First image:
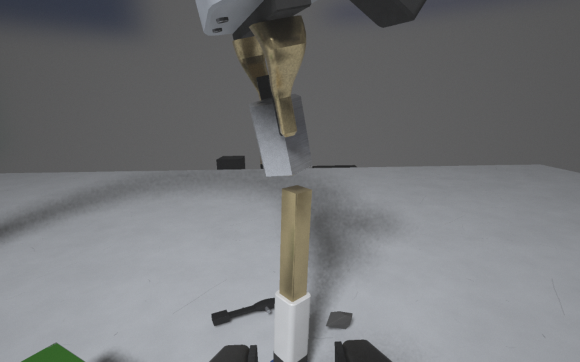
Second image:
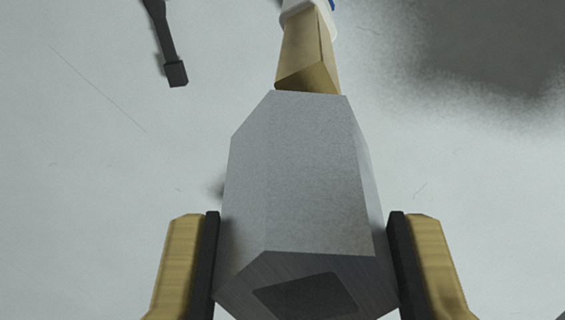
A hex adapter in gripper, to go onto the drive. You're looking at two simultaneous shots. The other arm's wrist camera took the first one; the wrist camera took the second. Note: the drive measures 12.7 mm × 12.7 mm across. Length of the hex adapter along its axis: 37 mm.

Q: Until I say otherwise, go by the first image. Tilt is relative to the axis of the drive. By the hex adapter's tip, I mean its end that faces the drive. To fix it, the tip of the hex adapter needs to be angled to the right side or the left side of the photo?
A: It needs to be angled to the left side.

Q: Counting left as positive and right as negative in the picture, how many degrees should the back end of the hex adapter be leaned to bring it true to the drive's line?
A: -12.3°

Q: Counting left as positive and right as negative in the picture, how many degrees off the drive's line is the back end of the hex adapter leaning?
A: 12.3°

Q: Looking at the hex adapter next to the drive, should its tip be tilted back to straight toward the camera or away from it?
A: Its tip should be tilted back toward the camera.

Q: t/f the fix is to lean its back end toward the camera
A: false

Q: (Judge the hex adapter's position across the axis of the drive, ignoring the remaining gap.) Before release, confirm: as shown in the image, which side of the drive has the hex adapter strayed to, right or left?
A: Left

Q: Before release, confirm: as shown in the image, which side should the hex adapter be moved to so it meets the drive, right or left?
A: Right

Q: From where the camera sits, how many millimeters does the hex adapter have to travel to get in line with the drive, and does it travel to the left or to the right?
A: 6 mm, to the right

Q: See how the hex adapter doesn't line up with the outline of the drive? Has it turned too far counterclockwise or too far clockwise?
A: clockwise

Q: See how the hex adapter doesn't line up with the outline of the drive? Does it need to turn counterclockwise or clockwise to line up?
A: counterclockwise
